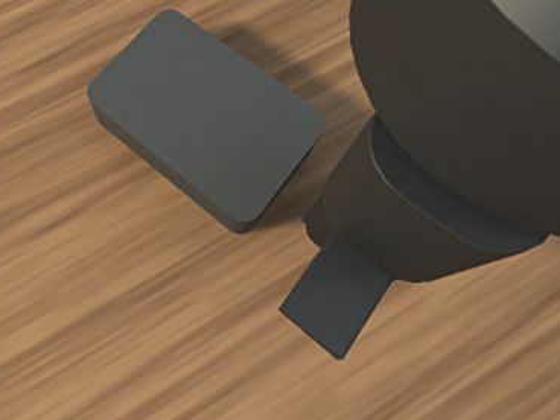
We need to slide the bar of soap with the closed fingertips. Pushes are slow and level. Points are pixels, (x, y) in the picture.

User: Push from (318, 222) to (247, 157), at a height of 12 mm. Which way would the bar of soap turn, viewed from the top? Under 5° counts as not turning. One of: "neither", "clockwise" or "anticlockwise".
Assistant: neither
